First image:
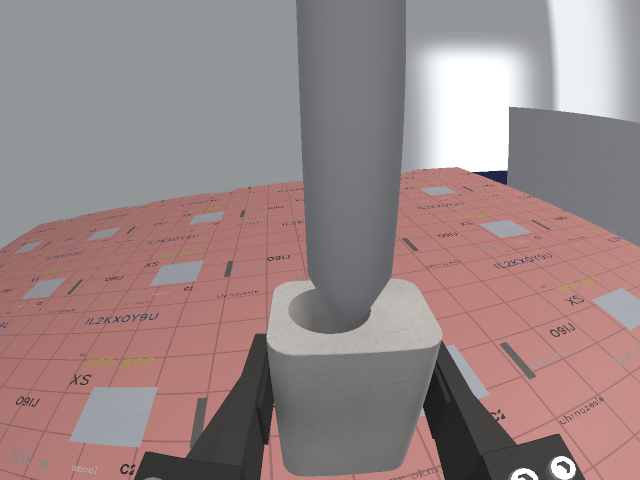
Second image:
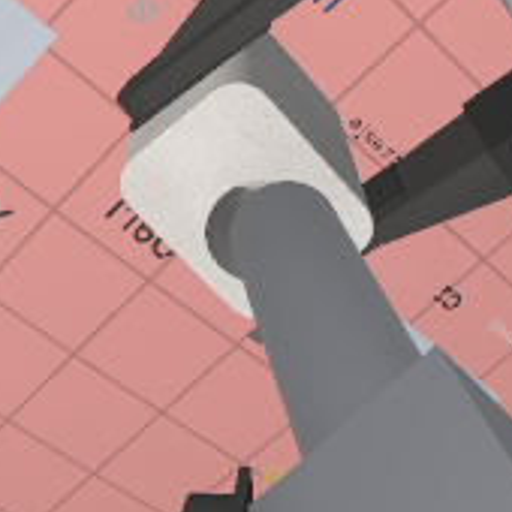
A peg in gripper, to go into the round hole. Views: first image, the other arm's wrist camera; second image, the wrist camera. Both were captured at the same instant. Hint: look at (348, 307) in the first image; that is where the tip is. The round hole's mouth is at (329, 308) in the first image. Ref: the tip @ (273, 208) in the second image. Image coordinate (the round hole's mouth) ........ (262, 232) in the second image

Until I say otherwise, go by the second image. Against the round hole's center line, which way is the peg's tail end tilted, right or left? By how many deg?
Right, 6.8°
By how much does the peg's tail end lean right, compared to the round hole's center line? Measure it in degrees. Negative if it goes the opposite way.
+6.8
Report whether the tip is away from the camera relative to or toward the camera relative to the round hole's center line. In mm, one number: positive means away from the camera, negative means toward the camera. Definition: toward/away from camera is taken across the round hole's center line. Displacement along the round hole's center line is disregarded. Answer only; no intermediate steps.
-5.9
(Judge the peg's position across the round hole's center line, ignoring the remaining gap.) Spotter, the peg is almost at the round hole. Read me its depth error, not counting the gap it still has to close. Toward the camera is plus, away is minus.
+5.9 mm
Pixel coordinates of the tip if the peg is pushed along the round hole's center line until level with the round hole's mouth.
(272, 199)
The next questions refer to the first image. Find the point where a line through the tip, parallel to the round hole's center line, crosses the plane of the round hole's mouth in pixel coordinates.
(347, 320)
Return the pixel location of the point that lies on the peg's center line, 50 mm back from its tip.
(351, 48)
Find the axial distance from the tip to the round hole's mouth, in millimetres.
3.6 mm
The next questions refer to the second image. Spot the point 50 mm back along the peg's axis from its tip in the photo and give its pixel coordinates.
(345, 367)
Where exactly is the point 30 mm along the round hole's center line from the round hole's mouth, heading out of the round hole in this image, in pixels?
(272, 329)
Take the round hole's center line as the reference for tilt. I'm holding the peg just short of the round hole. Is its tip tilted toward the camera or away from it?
Away from the camera.
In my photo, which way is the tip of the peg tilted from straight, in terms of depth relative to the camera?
Away from the camera
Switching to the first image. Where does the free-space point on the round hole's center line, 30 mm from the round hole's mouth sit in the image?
(331, 178)
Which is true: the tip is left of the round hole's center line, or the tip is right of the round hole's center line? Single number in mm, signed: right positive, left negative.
+4.2
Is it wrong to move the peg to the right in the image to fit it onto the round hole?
Yes
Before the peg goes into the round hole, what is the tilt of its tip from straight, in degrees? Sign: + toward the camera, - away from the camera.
-7.2°
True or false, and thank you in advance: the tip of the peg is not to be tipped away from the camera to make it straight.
True
